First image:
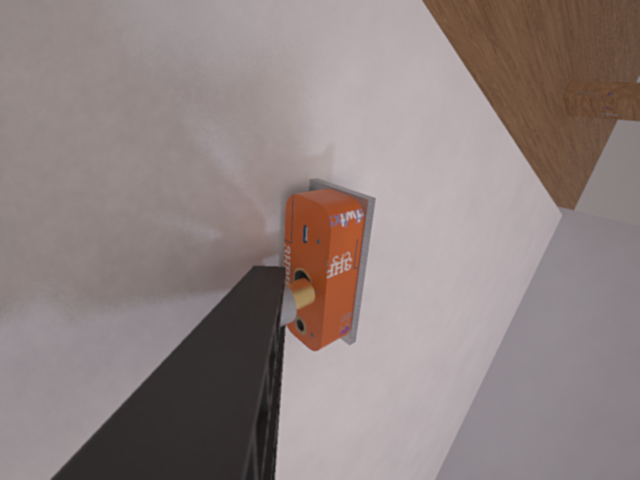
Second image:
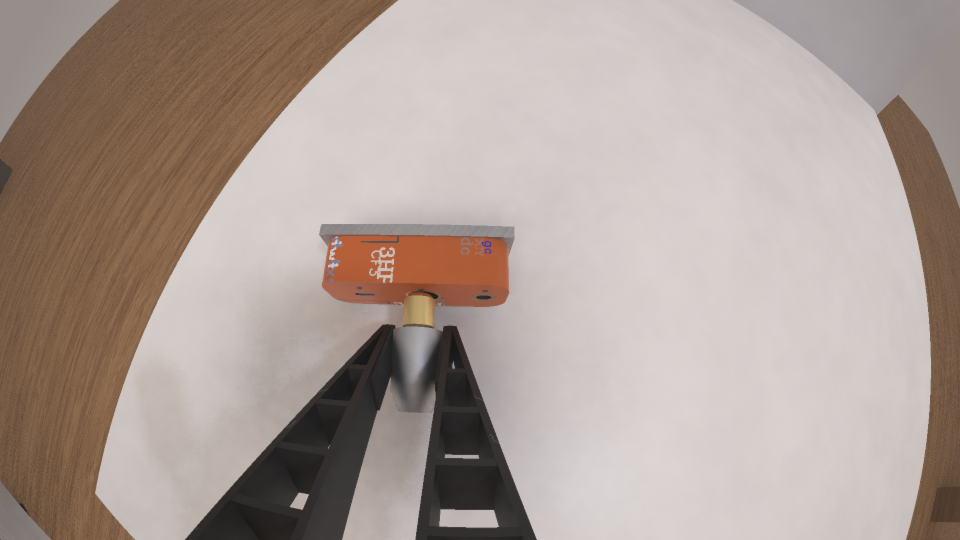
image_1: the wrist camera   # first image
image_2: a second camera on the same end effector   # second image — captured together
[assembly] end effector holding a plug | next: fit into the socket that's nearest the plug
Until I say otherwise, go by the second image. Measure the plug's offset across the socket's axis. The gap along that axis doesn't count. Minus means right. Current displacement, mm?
1.3 mm

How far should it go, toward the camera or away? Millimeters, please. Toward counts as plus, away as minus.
-7.0 mm

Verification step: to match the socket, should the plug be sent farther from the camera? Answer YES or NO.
YES
